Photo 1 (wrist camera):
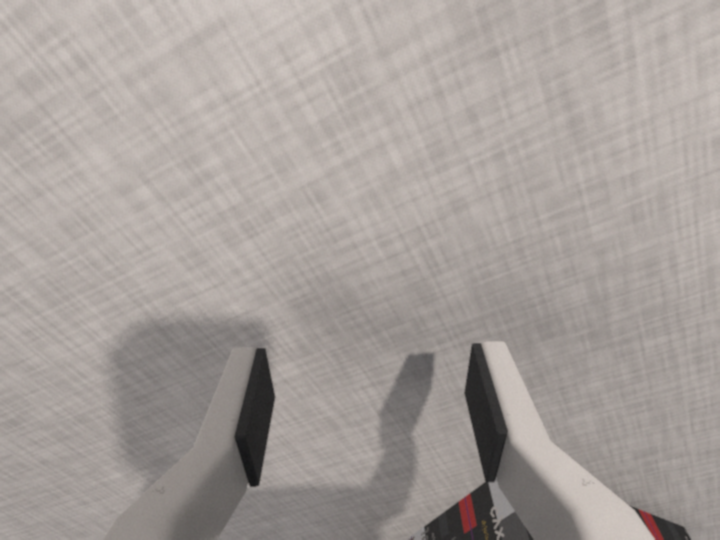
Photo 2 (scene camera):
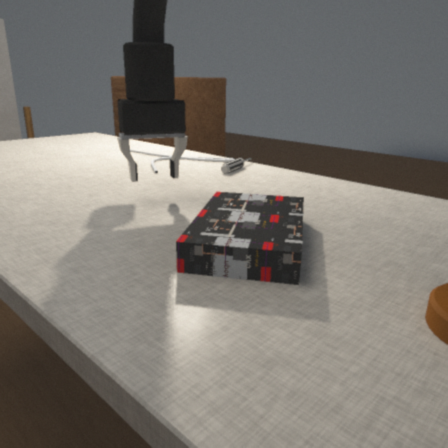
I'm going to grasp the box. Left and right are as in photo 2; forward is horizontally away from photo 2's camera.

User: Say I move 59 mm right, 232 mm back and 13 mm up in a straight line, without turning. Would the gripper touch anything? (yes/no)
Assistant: no
